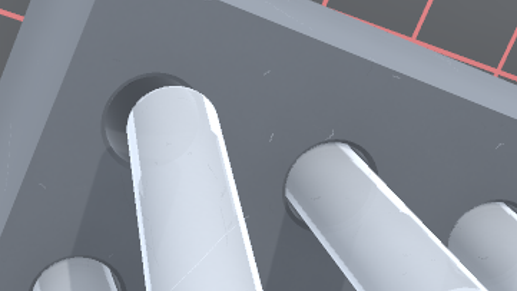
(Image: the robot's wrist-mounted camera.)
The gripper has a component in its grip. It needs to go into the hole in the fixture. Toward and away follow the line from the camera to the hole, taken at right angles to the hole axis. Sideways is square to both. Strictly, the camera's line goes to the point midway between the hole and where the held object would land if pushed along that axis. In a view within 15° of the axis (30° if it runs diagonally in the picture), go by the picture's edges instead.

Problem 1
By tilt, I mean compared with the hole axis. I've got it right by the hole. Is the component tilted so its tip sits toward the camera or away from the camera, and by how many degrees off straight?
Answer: Tip toward the camera, 4°
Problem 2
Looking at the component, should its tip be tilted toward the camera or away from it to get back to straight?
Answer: away
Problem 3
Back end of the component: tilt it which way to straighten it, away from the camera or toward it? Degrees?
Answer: Toward the camera, 4°
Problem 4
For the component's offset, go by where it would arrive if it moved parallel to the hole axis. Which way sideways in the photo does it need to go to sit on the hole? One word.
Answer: left
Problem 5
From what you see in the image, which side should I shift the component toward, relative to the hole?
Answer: The left
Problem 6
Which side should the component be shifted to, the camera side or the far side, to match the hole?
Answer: The far side, 3 mm.
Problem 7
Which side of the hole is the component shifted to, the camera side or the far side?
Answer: The camera side, 3 mm.
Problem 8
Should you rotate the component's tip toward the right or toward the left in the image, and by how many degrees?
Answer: Toward the left, 9°
